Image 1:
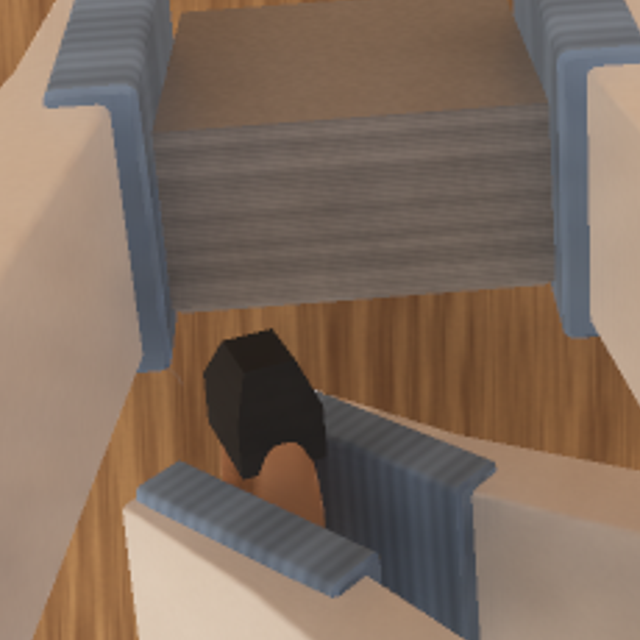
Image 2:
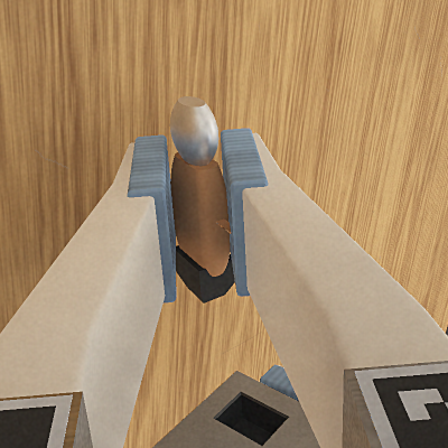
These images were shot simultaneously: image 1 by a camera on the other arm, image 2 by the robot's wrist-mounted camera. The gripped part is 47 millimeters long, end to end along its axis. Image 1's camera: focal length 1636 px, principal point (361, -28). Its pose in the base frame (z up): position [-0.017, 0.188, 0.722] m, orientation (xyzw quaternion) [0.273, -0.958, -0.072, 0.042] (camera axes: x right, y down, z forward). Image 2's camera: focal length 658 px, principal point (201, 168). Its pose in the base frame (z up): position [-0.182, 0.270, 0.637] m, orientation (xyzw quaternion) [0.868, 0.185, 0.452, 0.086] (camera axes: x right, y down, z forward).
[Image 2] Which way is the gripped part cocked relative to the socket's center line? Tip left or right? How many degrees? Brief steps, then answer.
Tip at (206, 291)
30 mm back along its center line: (197, 174)
If it were straight, that would be at (196, 174)
The difference has a component of 1.0 px right
At about 4.64 px/mm, that's 1.0 / 4.64 = 0.2 mm
Its tail end leans asin(0.2 / 30) = 0° that way
=> 0°

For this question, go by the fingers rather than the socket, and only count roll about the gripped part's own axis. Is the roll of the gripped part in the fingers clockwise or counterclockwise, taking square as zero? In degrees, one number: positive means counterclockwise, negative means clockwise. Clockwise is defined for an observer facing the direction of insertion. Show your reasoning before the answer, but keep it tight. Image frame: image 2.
Across its tip, its midline runs from (195, 295) to (216, 287)
Square in the fingers, that would run from (193, 292) to (218, 290)
So it's rolled about 28° counterclockwise
=> 28

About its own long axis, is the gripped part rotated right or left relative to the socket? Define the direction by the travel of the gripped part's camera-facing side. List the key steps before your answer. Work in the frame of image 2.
Across its tip, its midline runs from (195, 295) to (216, 287)
Matched to the socket, that would run from (198, 297) to (213, 285)
So it's rolled about 20° left
=> left

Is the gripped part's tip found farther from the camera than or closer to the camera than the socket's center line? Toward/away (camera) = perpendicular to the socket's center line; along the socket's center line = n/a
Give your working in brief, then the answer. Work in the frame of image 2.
Image 2: tip at (206, 291), socket at (250, 417)
Image 1: tip at (258, 350), socket at (310, 211)
Let g be the gap along the axis, d the offset away from image 2's camera, and s the offset to the right in image 2
s ≈ -8.2 mm
In image 2 it looks 27.8 mm out along the axis: 0.71 g + 0.7 d + 0.03 s = 27.8
In image 1 it looks 13.8 mm out along the axis: 0.91 g - 0.28 d + 0.3 s = 13.8
Solving: g = 23.0 mm, d = 16.7 mm
=> farther

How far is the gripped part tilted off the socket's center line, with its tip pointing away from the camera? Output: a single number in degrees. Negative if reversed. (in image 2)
0
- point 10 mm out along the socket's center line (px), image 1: (318, 310)
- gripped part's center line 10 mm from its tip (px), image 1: (266, 434)
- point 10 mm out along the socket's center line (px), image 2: (248, 382)
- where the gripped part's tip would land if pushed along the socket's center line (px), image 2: (212, 369)
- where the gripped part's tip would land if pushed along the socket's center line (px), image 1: (238, 147)
